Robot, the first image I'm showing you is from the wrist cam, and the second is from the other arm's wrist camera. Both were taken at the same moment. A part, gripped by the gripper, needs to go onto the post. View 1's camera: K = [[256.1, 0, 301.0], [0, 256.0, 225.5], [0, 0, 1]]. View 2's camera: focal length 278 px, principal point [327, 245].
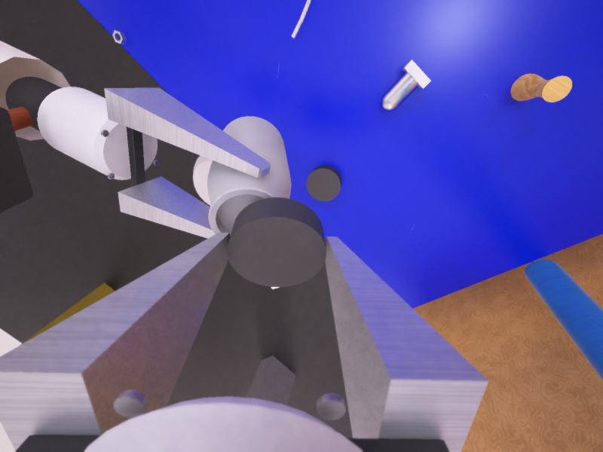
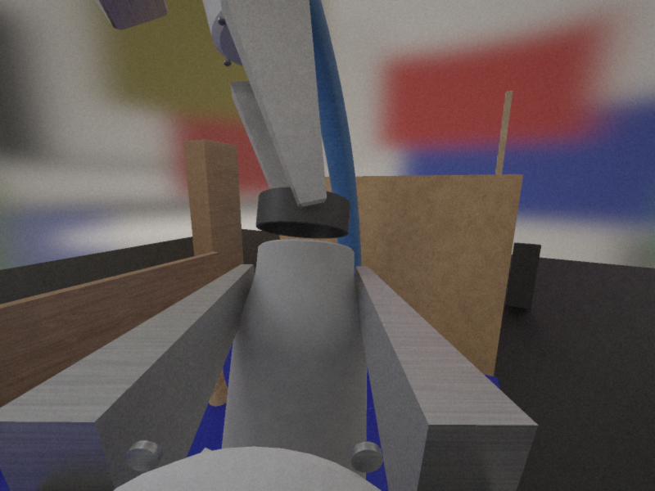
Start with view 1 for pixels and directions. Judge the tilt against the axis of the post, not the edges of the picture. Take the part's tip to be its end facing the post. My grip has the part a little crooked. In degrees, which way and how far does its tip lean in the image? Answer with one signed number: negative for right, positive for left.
-5°
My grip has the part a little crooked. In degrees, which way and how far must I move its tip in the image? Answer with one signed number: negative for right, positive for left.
5°
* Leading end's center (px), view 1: [278, 235]
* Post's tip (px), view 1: [248, 221]
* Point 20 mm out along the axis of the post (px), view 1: [247, 240]
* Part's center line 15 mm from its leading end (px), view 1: [277, 251]
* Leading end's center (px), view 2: [302, 231]
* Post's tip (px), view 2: [306, 249]
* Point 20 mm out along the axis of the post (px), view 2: [308, 215]
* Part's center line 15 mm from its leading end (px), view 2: [304, 208]
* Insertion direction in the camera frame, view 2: [-0.04, 0.98, -0.21]
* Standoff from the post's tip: 16 mm
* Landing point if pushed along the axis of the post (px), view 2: [301, 255]
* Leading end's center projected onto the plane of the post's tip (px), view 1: [277, 220]
